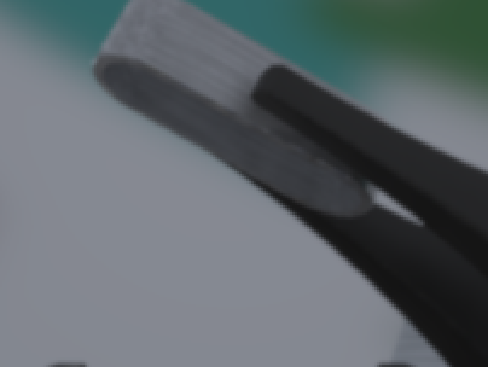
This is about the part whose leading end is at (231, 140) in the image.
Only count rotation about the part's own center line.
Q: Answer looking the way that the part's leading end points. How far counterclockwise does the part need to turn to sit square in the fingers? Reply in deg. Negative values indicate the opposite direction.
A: 4

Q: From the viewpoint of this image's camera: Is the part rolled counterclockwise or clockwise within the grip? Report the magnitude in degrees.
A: 4 degrees counterclockwise

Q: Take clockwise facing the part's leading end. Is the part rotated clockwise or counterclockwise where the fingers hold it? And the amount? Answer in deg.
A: 4 degrees counterclockwise

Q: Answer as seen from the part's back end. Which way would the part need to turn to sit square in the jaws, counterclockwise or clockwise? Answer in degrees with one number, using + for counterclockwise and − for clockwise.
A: 4
